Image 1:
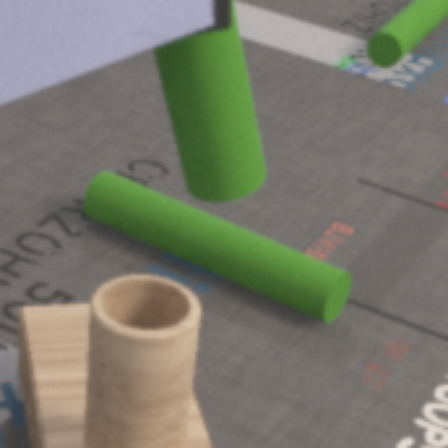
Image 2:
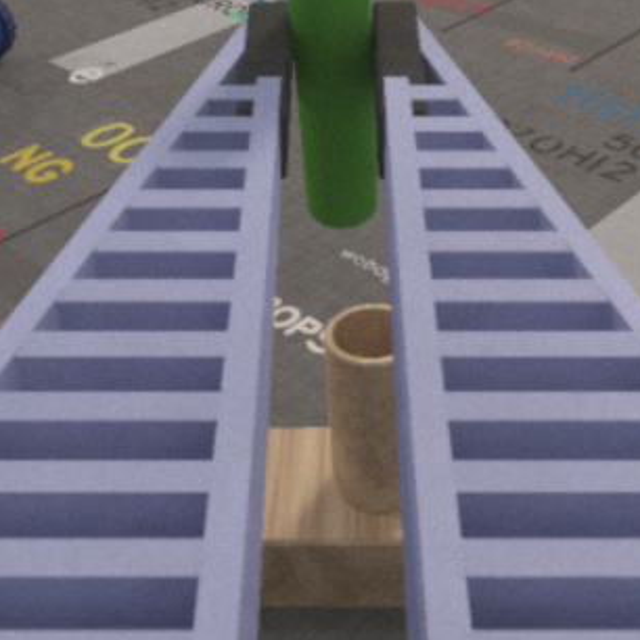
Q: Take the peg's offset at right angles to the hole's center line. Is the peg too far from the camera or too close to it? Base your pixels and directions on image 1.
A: Too far from the camera, by 7 mm.
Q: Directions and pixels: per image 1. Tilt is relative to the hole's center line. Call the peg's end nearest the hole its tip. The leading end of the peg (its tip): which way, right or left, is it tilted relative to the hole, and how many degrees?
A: Right, 16°
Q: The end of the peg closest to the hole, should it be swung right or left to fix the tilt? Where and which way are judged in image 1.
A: It should be swung left.
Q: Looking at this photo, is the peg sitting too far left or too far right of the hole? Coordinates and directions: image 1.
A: It's sitting too far right.
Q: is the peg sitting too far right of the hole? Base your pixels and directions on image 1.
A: yes
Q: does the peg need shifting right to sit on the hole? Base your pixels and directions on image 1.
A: no
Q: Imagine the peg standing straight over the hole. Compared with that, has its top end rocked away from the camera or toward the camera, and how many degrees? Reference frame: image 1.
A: Toward the camera, 6 degrees.
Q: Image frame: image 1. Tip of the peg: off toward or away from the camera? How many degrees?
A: Away, 6°
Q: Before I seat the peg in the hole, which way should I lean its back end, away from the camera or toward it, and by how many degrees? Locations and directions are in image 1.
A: Away from the camera, by 6 degrees.
